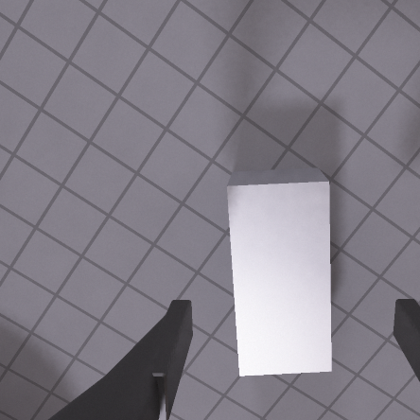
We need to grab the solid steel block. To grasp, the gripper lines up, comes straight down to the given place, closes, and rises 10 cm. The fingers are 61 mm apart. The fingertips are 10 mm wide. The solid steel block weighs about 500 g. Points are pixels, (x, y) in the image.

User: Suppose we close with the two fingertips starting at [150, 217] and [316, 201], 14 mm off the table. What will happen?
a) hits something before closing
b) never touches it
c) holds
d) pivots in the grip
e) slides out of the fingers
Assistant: a
